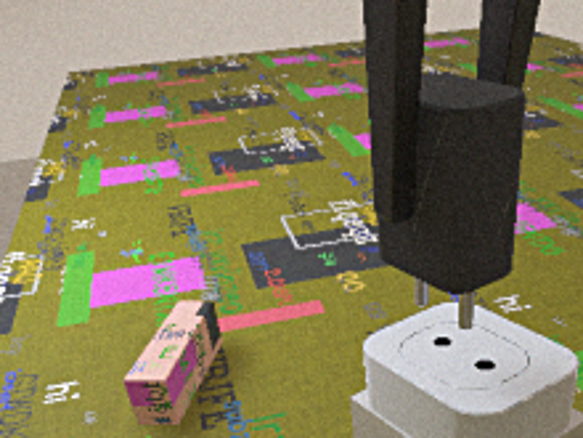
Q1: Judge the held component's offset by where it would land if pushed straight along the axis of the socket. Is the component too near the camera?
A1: Yes
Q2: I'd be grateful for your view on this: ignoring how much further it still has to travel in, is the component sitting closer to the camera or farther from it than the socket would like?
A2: closer
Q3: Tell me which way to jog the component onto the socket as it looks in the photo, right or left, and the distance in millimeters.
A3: Right, 6.3 millimeters
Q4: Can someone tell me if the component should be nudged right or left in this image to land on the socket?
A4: It should be nudged right.
